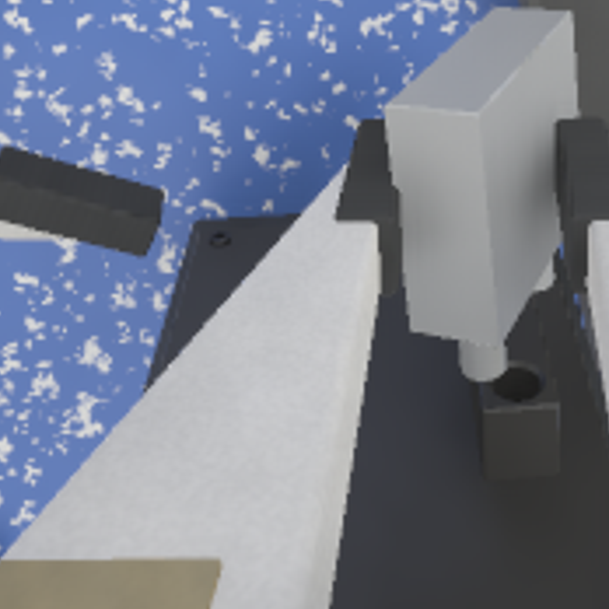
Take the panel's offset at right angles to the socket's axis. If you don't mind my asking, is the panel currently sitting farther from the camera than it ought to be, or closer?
closer
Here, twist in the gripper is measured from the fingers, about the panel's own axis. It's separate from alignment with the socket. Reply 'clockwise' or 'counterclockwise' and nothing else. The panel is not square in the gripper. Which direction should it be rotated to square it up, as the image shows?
counterclockwise
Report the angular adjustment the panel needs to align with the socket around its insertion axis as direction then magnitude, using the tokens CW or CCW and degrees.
CCW 28.4
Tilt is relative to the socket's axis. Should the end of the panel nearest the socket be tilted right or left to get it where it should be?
left
